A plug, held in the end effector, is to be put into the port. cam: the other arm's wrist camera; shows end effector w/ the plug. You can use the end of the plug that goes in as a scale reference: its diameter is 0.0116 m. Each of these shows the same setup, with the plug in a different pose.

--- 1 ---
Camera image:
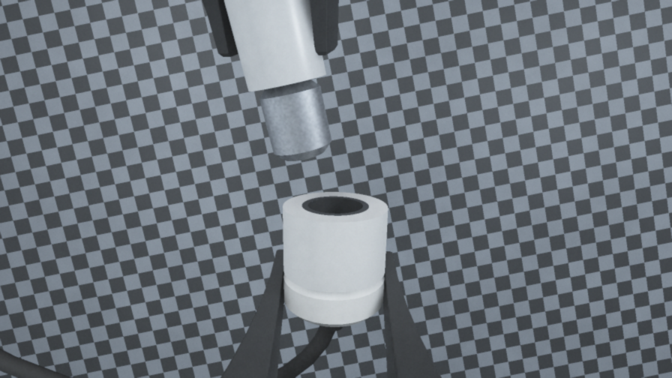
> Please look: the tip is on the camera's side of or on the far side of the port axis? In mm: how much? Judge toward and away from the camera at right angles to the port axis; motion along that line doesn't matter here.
camera's side, 6.8 mm
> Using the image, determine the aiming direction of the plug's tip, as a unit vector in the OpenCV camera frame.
[0.20, 0.93, 0.32]

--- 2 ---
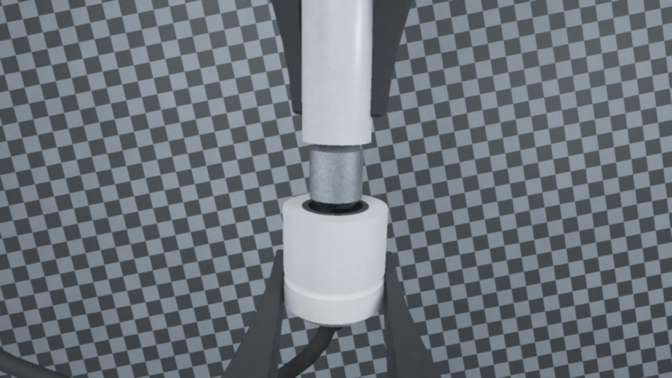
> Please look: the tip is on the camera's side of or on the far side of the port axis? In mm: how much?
0.0 mm
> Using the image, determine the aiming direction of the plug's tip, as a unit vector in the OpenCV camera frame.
[-0.02, 0.97, 0.25]

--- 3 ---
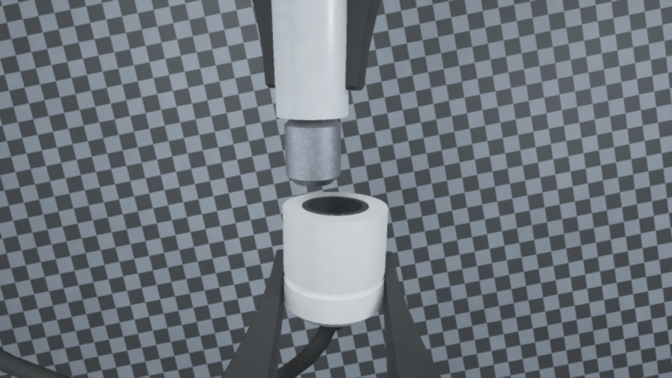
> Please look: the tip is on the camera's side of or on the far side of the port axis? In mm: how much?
camera's side, 1.1 mm
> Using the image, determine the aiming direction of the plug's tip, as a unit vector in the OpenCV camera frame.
[0.00, 0.96, 0.28]

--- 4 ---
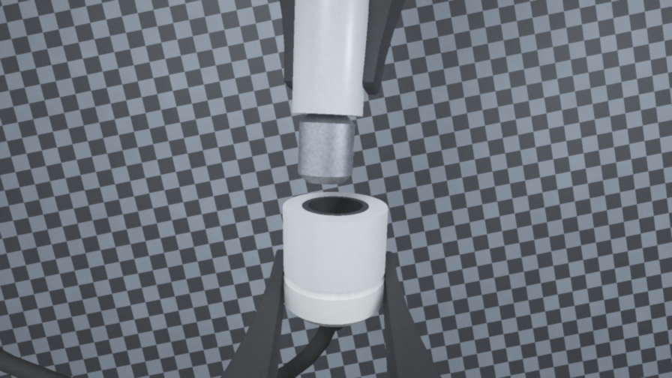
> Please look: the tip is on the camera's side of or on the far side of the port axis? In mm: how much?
camera's side, 1.8 mm
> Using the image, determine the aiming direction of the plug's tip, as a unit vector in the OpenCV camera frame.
[-0.04, 0.99, 0.16]
